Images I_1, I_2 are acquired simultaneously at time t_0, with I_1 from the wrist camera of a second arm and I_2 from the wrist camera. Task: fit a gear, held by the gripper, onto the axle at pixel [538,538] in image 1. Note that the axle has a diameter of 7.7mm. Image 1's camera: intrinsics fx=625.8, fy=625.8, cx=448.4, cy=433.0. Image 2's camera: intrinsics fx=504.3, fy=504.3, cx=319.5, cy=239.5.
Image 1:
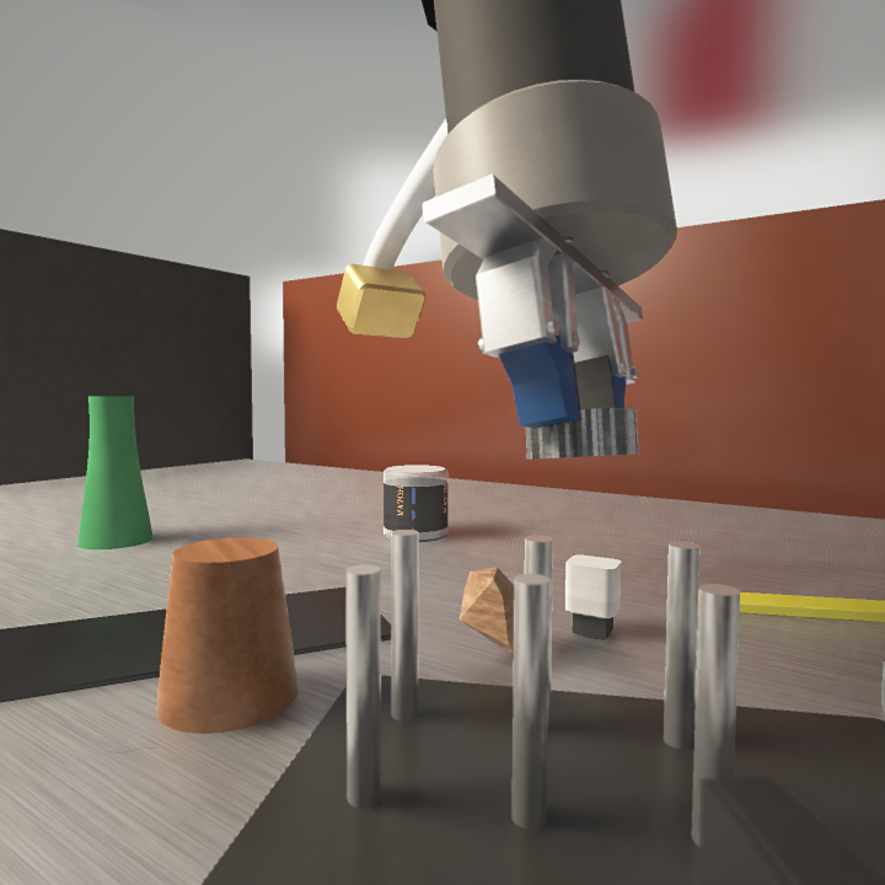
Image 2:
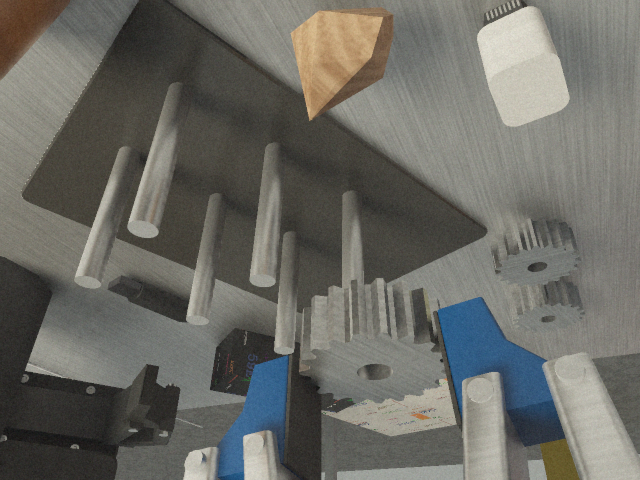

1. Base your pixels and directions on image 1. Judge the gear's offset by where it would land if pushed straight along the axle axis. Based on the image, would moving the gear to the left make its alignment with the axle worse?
No
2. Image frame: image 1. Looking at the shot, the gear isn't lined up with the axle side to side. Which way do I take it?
Left
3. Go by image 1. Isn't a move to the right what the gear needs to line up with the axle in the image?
No
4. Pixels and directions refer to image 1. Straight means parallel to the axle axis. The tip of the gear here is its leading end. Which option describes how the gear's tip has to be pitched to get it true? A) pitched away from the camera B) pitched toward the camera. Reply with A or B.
A
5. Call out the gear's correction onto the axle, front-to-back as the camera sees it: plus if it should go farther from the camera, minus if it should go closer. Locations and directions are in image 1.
-32.0 mm
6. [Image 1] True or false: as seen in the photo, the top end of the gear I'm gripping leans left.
True
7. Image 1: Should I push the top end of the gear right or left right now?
Right
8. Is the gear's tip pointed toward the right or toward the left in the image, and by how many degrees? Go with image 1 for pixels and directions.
Toward the right, 4°
